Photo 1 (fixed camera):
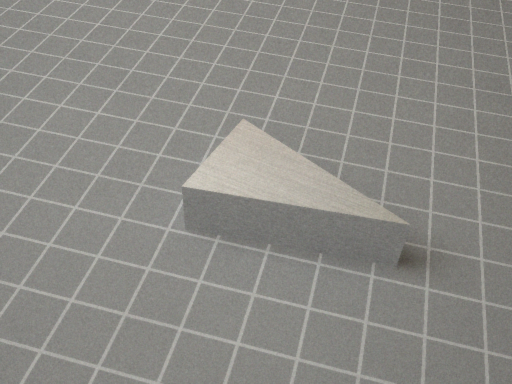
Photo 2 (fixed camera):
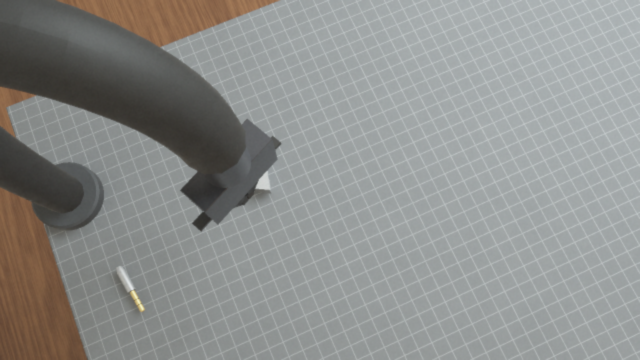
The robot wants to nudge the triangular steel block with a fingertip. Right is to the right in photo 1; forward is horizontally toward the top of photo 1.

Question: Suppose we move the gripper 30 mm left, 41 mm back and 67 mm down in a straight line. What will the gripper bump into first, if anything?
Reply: Nothing
